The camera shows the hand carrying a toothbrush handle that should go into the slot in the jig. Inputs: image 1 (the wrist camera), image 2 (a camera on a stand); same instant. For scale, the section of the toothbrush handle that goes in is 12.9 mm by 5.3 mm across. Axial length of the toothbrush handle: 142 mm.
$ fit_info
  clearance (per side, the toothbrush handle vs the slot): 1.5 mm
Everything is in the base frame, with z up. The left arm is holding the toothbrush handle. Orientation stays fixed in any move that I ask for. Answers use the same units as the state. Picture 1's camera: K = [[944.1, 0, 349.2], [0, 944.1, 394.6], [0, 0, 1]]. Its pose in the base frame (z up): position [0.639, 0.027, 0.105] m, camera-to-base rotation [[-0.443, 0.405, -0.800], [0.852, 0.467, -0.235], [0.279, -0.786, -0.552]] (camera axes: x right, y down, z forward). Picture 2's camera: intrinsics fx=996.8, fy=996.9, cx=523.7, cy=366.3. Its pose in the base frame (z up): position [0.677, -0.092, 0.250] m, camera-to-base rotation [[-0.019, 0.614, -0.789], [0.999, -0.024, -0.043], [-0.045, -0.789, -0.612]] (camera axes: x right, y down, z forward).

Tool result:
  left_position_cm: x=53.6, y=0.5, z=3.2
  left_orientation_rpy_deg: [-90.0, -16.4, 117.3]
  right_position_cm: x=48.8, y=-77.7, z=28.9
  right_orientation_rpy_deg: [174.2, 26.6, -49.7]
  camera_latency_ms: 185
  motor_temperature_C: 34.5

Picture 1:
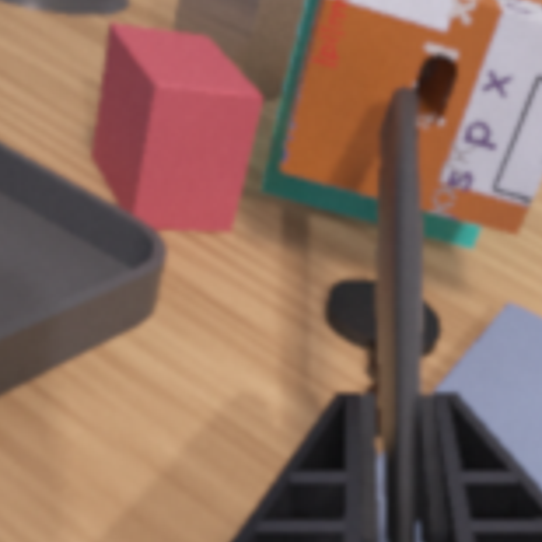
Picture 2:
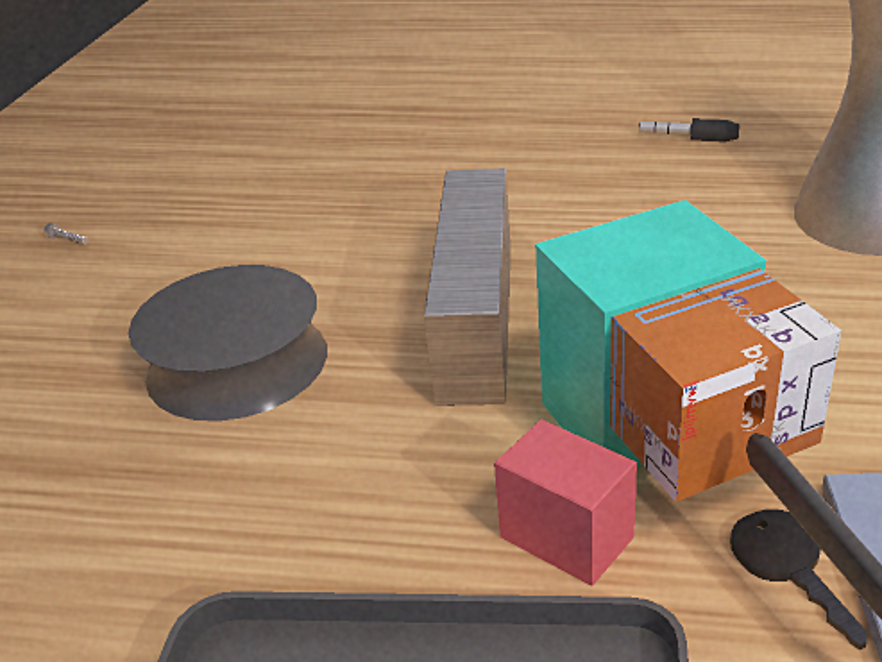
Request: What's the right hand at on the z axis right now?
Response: 28.9

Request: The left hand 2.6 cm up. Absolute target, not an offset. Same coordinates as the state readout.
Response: x=53.6, y=0.5, z=5.8
